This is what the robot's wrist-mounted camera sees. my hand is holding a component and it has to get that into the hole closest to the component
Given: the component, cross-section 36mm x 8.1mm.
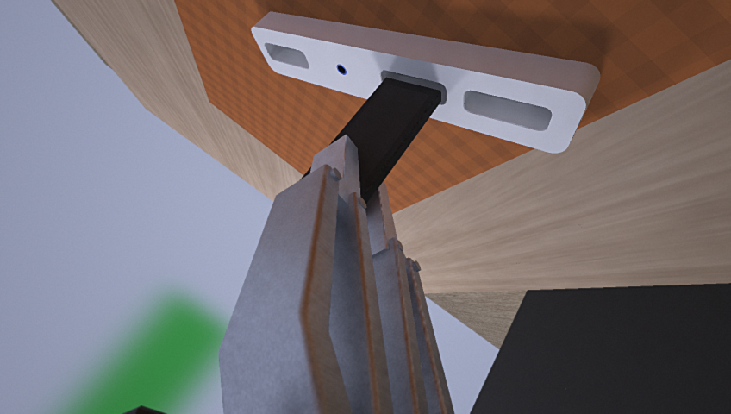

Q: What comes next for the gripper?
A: It's lined up and straight, so guide it straight in.
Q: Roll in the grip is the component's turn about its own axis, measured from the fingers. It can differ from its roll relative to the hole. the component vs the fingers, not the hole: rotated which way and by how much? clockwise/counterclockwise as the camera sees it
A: clockwise, 26.8°
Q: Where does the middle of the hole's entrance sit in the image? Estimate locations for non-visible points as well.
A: (412, 87)
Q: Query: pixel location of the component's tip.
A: (412, 89)
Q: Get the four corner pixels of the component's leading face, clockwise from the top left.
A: (385, 76), (441, 90), (441, 102), (387, 88)
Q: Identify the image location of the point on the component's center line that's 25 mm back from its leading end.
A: (389, 119)
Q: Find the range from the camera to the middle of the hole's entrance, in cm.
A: 19.6 cm
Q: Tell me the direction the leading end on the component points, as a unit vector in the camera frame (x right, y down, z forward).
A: [0.56, -0.76, 0.32]
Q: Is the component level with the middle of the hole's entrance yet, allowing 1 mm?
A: Yes
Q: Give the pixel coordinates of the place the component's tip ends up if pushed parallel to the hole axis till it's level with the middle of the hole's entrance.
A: (412, 89)
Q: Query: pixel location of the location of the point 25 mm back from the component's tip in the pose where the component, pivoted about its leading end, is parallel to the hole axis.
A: (389, 119)
